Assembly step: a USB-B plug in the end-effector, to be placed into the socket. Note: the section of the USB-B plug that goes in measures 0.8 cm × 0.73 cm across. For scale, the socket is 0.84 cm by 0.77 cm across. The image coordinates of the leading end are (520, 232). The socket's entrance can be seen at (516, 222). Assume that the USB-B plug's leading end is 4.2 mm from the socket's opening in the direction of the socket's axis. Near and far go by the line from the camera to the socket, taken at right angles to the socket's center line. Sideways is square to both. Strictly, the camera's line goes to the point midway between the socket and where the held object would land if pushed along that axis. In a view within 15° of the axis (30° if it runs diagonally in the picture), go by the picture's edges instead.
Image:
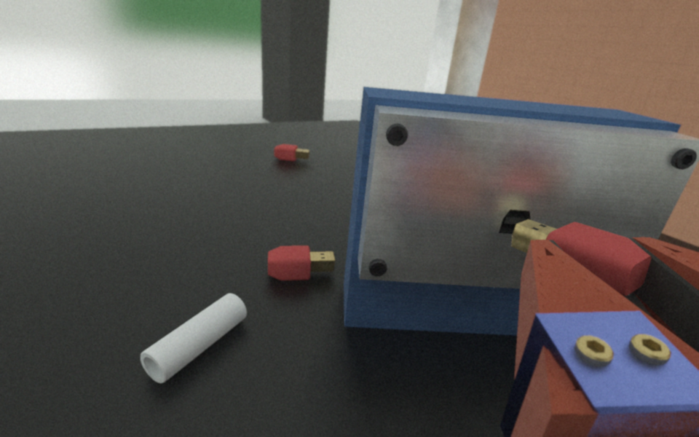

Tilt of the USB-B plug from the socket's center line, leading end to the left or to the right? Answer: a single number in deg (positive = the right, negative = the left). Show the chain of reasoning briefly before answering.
Leading end at (520, 232)
30 mm back along its center line: (630, 273)
If it were straight, that would be at (577, 291)
The difference has a component of 53.7 px to the right
At about 4.54 px/mm, that's 53.7 / 4.54 = 11.8 mm
Its back end leans asin(11.8 / 30) = 23° that way, so its leading end points to the left
Answer: -23
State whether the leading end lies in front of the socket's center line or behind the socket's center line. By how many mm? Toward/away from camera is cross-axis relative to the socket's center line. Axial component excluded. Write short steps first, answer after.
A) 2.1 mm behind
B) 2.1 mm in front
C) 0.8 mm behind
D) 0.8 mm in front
Leading end at (520, 232), socket at (516, 222)
Gap along the axis ≈ 4.2 mm
Pushed straight in, it lands at (514, 226)
Its miss has a component of 2.1 px away from the viewer
Scale that way ≈ 2.65 px/mm
Offset = 2.1 / 2.65 = 0.8 mm
Answer: C
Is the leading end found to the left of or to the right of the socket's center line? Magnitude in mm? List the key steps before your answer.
Leading end at (520, 232), socket at (516, 222)
Gap along the axis ≈ 4.2 mm
Pushed straight in, it lands at (514, 226)
Its miss has a component of 3.8 px to the left
Scale that way ≈ 3.31 px/mm
Offset = 3.8 / 3.31 = 1.1 mm
Answer: Left, 1.1 mm
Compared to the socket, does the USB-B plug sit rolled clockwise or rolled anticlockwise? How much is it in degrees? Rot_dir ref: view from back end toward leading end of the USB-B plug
Anticlockwise, 7°
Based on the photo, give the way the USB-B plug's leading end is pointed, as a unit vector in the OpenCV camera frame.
[-0.51, -0.30, 0.81]
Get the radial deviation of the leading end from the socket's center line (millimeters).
1.4 mm
